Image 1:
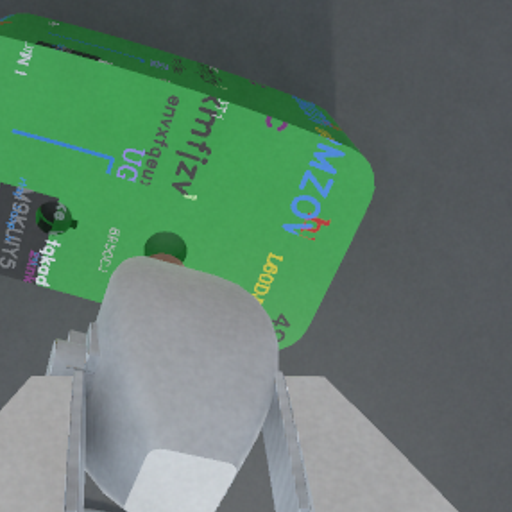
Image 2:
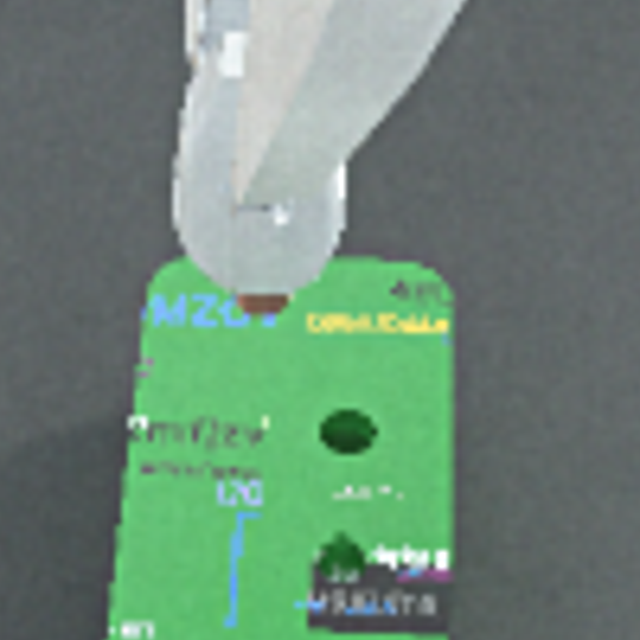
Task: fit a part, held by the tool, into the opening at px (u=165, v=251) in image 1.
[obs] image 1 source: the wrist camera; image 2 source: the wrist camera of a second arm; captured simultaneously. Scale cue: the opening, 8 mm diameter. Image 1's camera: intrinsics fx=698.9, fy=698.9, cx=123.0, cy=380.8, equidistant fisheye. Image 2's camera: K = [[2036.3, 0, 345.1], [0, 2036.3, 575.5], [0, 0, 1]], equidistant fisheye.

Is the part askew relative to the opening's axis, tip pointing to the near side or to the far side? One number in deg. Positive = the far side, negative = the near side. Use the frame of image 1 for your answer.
-2
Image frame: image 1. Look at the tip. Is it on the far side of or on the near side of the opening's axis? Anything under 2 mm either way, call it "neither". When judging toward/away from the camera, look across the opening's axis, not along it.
Near side
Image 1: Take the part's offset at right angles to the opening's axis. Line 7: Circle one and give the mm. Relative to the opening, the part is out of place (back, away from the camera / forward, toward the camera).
Forward, toward the camera, 12 mm
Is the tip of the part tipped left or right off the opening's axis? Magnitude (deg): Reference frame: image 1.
4° left
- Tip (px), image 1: [160, 275]
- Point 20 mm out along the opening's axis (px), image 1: [164, 304]
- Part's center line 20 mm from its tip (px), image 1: [168, 363]
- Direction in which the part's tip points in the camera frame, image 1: [0.00, -0.61, 0.79]
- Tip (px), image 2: [261, 298]
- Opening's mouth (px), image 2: [347, 432]
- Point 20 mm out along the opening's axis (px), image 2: [349, 341]
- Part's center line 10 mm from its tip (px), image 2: [261, 241]
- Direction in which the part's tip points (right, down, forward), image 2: [-0.03, 0.59, 0.81]
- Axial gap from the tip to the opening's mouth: 33 mm
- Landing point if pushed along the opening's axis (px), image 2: [266, 452]
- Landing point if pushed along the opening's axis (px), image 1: [163, 191]
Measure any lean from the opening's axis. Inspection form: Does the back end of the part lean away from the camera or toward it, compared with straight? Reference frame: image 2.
The back end leans 4° away from the camera.
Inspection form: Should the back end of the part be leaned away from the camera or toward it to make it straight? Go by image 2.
The back end should be leaned 4° toward the camera.
